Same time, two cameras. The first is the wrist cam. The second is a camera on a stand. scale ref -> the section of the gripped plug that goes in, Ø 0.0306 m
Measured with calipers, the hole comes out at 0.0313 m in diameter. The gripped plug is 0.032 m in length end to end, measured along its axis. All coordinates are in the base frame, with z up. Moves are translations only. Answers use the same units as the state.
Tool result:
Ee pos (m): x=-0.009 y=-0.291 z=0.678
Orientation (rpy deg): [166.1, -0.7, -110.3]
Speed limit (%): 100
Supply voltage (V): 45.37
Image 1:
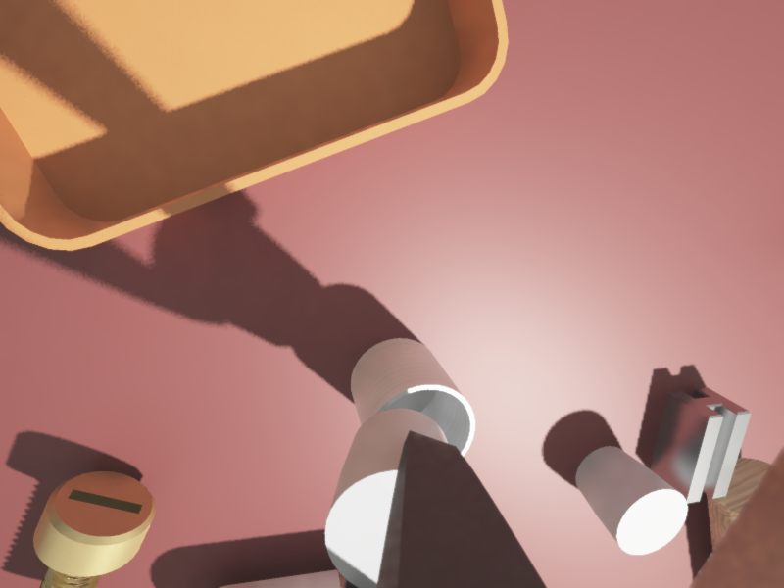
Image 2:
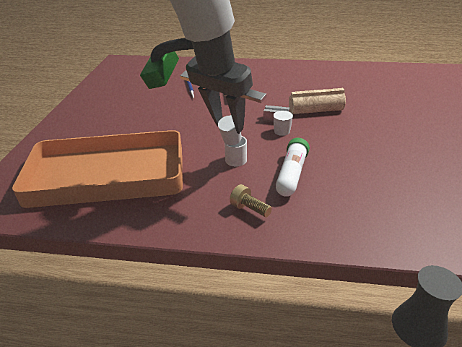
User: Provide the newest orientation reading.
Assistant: [166.1, -0.7, -110.3]

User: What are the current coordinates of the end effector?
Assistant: x=-0.009 y=-0.291 z=0.678

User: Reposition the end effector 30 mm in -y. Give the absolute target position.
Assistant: x=-0.009 y=-0.321 z=0.678

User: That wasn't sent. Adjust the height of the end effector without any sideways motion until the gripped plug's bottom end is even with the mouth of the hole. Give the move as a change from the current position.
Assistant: x=0.000 y=0.000 z=-0.010
